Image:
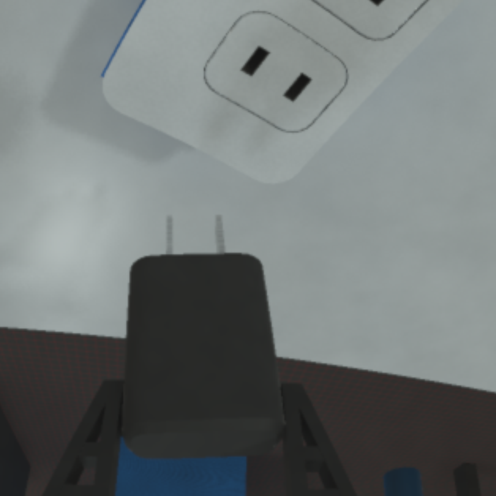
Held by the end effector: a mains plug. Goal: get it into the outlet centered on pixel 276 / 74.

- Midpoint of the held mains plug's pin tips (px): [194, 222]
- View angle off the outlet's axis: 19°
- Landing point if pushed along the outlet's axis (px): [196, 192]
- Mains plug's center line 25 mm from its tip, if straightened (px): [190, 285]
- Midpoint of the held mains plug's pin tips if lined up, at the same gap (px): [283, 94]
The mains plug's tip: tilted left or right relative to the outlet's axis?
Left
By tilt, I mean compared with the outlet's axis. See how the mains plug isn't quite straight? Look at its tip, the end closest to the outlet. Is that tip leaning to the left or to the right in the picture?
Left
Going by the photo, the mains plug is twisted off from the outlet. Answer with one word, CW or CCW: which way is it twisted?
CCW
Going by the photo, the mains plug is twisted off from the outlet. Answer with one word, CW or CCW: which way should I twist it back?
CW
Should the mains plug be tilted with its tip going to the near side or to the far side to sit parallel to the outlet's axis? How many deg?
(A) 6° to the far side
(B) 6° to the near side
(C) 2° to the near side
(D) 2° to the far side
A
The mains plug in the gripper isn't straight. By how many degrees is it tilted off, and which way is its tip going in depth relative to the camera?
6°, tip toward the camera
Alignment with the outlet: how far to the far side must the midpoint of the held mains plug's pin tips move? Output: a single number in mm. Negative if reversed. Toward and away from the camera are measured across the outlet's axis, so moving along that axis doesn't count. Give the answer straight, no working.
-36
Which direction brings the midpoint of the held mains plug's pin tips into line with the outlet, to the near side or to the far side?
Near side
